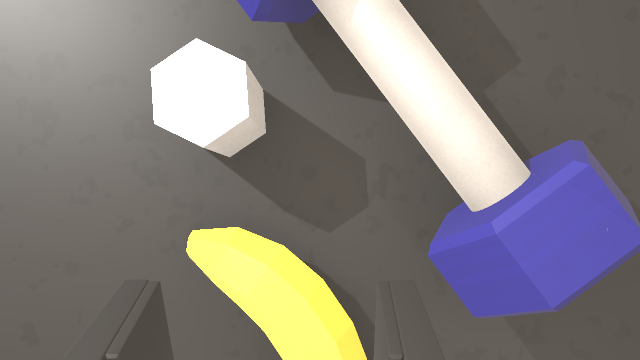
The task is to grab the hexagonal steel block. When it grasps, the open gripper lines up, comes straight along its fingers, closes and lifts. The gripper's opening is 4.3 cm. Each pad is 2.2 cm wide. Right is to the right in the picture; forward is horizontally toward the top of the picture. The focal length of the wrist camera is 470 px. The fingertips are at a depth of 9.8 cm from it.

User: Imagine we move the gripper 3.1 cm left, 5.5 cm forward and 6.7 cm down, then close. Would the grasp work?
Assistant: Yes

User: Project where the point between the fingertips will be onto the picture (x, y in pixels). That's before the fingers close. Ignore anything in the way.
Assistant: [207, 114]

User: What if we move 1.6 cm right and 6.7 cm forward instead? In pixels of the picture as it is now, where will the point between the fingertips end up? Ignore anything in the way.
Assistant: [348, 4]

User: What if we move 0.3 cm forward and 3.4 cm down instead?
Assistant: [286, 281]
